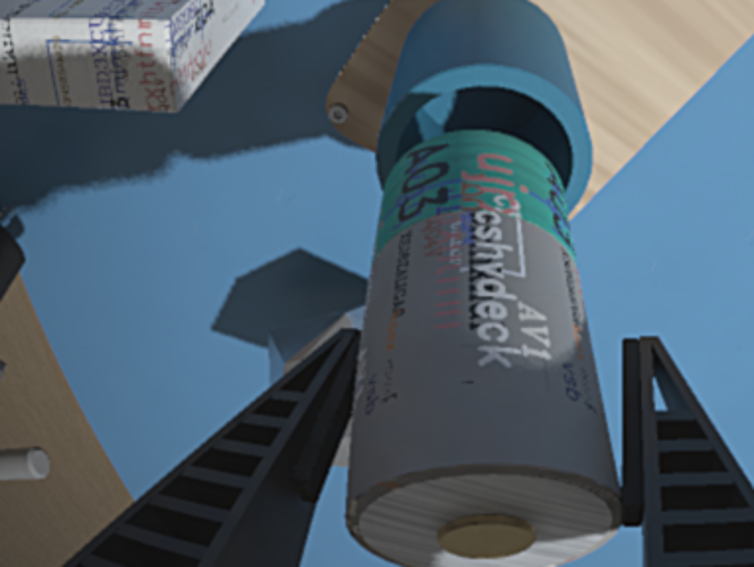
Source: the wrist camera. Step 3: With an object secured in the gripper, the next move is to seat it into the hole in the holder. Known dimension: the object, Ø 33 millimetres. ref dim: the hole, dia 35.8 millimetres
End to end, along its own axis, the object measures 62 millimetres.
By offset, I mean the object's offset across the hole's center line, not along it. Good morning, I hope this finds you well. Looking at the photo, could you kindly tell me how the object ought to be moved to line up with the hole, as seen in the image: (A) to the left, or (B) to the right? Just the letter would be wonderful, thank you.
B
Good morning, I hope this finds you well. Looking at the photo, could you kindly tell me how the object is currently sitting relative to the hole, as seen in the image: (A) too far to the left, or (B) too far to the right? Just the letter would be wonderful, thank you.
A
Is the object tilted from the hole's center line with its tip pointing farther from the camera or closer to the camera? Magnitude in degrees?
2 degrees closer
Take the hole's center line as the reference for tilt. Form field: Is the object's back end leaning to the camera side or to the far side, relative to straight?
The back end leans 2° to the far side.
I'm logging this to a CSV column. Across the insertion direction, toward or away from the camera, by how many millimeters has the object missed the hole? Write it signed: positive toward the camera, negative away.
1
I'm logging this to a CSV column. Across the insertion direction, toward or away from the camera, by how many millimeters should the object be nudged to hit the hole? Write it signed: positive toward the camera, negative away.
-1
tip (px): [473, 207]
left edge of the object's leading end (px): [383, 208]
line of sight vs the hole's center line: 33 degrees
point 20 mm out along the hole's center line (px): [486, 229]
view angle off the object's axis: 38 degrees
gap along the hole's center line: 15 mm
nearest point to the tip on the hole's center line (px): [485, 212]
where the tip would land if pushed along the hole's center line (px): [473, 162]
